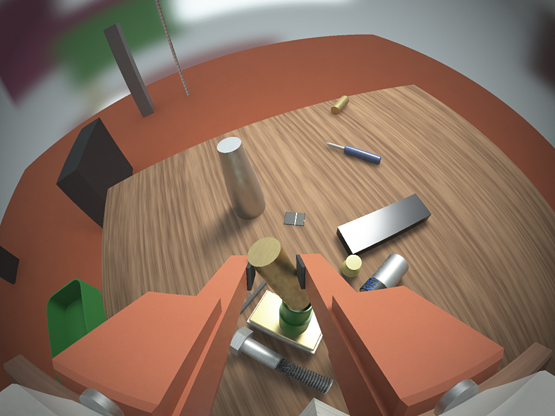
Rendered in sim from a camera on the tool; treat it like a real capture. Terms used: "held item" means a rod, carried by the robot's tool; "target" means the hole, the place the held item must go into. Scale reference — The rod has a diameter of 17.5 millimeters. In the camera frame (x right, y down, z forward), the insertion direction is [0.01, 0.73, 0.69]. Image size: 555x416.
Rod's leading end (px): (298, 298)
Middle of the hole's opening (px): (298, 298)
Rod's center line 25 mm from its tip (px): (285, 280)
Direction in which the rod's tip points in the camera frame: [0.37, 0.70, 0.61]
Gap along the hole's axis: 7.4 mm
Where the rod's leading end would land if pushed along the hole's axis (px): (297, 302)
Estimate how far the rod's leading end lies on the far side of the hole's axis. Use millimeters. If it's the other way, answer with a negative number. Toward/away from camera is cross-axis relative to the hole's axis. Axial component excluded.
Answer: -3.0
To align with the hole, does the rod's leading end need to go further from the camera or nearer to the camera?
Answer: Further
